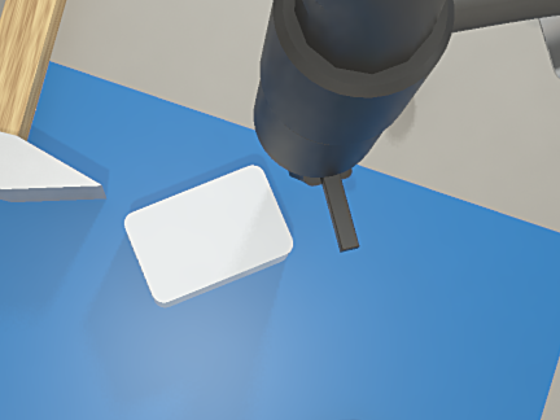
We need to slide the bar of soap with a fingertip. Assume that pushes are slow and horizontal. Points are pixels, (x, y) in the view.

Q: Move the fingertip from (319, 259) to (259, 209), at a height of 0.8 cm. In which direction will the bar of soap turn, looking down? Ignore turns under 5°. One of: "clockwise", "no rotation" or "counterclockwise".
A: counterclockwise
